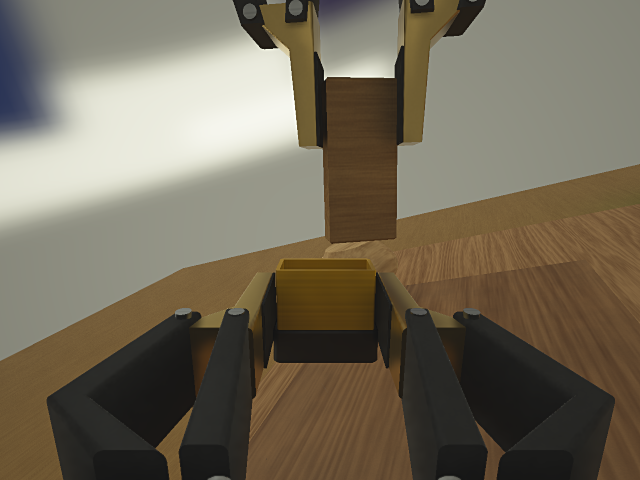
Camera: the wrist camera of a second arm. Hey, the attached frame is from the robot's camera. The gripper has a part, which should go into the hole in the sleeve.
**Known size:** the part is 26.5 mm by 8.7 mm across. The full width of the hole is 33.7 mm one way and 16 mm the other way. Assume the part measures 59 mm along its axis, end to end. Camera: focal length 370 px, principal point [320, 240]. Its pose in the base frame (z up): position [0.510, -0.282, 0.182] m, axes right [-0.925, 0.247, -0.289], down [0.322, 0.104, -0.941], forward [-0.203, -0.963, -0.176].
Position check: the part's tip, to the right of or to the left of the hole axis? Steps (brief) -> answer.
Tip at [360, 239], hole at [325, 264]
Gap along the axis ≈ 8.8 mm
Pushed straight in, it lands at [360, 261]
Its miss has a component of 34.6 px to the right
Scale that way ≈ 2.55 px/mm
Offset = 34.6 / 2.55 = 13.6 mm
Final answer: Right
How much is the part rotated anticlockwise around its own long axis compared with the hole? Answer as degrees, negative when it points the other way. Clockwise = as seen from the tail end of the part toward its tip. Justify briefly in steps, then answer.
Across its tip, its midline runs from [329, 242] to [390, 237]
Matched to the hole, that would run from [328, 240] to [392, 238]
So it's rolled about 11° anticlockwise
Final answer: 11
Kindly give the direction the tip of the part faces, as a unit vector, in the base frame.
[0.25, -0.08, -0.97]
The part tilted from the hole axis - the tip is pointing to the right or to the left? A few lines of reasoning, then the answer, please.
Tip at [360, 239]
50 mm back along its center line: [359, 106]
If it were straight, that would be at [363, 106]
The difference has a component of 4.1 px to the left
At about 2.73 px/mm, that's 4.1 / 2.73 = 1.5 mm
Its tail end leans asin(1.5 / 50) = 2° that way, so its tip points to the right
Final answer: Right
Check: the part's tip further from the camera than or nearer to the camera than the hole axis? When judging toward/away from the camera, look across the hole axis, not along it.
Further
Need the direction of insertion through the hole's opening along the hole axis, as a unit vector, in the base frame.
[0.28, -0.07, -0.96]
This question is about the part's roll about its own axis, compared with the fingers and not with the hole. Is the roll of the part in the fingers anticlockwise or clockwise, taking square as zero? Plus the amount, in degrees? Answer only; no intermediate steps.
18 degrees anticlockwise
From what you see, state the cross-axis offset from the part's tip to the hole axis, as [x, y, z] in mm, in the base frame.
[13.9, 0.7, 4.0]
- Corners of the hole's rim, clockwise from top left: [283, 259], [366, 259], [371, 269], [279, 269]
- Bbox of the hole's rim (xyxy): [279, 259, 371, 269]
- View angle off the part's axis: 79 degrees
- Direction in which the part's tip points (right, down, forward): [0.03, 0.98, 0.19]
